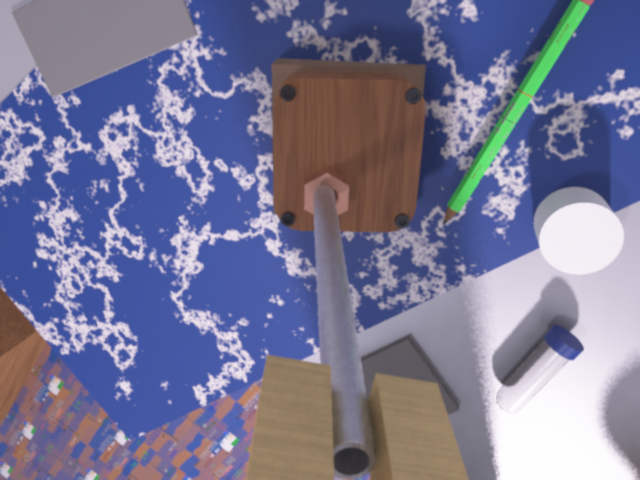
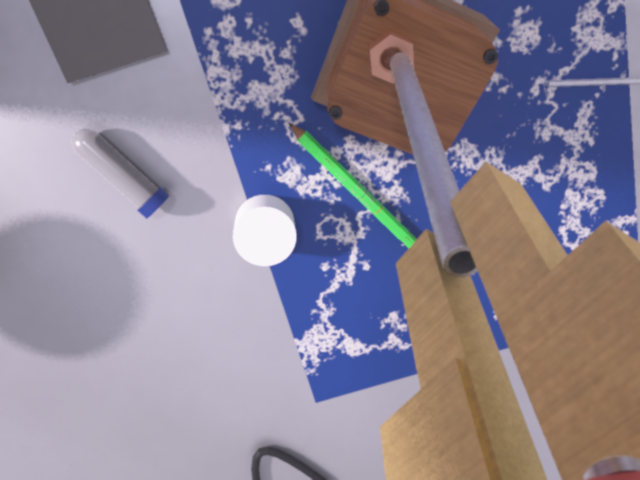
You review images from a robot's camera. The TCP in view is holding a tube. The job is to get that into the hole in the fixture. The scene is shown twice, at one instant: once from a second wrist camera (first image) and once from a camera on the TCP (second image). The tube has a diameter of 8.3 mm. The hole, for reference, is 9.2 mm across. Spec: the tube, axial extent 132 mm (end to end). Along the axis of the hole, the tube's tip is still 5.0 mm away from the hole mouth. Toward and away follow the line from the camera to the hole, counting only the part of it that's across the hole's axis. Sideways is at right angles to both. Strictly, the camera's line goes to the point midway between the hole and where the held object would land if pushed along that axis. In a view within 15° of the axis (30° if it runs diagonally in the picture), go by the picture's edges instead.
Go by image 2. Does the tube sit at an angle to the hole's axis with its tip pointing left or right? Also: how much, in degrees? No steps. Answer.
1.2° right
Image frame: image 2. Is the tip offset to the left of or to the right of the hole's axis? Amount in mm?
2.6 mm right
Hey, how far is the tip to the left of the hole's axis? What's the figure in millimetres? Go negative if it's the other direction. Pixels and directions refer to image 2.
-2.6
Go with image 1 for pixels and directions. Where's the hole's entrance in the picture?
x=326, y=197
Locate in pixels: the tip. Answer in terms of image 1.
x=323, y=195
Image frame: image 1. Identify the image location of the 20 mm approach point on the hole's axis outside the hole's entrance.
x=327, y=215
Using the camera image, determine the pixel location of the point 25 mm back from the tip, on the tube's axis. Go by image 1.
x=326, y=218
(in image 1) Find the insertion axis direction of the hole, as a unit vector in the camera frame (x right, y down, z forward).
[-0.01, -0.39, 0.92]
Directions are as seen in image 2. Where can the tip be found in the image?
x=400, y=62
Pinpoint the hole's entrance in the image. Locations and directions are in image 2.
x=392, y=59
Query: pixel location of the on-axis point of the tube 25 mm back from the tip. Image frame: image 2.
x=406, y=83
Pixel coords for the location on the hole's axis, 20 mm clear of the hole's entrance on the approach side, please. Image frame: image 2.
x=397, y=75
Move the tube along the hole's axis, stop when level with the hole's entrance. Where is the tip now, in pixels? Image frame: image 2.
x=398, y=59
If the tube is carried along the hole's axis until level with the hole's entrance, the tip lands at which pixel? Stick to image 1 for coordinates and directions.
x=323, y=191
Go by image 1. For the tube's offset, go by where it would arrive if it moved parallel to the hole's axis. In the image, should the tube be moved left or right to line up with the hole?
Right
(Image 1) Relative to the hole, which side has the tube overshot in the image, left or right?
Left
